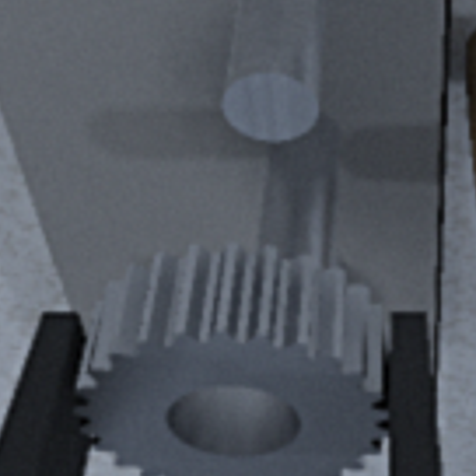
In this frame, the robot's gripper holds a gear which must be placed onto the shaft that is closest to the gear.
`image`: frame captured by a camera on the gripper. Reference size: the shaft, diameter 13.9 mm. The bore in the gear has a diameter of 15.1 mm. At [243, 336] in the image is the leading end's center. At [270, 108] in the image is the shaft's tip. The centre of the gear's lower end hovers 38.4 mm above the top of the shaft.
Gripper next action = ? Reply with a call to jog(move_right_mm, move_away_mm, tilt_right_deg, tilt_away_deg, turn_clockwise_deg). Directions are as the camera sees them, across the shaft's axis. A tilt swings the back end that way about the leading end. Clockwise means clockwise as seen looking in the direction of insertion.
jog(-0.1, -0.5, 0, 0, 0)
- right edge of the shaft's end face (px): [318, 113]
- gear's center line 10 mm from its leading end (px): [235, 411]
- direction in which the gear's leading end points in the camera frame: [0.00, -0.68, 0.73]
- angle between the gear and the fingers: 0°
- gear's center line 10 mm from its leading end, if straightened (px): [234, 411]
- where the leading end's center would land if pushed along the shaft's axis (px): [271, 110]
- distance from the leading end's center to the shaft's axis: 0.5 mm
